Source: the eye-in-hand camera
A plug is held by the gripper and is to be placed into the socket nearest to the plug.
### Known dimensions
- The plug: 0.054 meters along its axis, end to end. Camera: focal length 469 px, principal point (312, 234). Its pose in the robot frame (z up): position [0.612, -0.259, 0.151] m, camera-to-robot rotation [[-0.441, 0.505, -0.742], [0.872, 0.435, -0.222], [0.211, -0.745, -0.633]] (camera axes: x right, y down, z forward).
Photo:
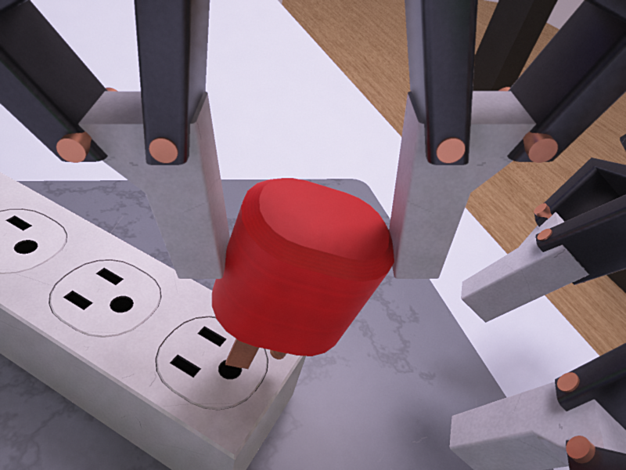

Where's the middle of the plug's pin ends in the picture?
(257, 348)
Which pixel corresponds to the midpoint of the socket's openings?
(213, 359)
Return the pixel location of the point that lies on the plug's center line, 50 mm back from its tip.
(320, 228)
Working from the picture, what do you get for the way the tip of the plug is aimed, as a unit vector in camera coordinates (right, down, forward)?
[-0.34, 0.67, 0.66]
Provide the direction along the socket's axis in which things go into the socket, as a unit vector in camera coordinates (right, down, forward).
[-0.21, 0.75, 0.63]
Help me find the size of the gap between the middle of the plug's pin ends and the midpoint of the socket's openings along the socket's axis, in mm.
9.0 mm
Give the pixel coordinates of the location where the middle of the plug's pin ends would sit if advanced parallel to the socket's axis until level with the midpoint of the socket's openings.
(253, 366)
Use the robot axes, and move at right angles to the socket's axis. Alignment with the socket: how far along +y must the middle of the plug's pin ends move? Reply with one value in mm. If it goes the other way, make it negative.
-11.0
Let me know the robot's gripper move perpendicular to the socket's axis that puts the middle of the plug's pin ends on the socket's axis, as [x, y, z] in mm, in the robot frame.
[4.6, -11.0, 0.0]
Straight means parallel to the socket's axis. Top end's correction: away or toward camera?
away
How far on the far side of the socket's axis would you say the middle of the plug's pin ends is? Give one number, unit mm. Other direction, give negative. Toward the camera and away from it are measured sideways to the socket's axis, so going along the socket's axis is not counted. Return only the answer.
-0.6
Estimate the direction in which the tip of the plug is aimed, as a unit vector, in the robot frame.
[0.00, -0.16, -0.99]
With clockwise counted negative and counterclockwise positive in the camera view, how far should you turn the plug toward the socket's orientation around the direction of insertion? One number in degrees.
-27°
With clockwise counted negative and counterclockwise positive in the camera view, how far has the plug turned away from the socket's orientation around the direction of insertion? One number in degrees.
+27°
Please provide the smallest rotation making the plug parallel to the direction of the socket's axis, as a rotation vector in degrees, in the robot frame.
[9, 0, 0]
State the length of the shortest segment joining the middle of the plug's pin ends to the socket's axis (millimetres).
11.9 mm
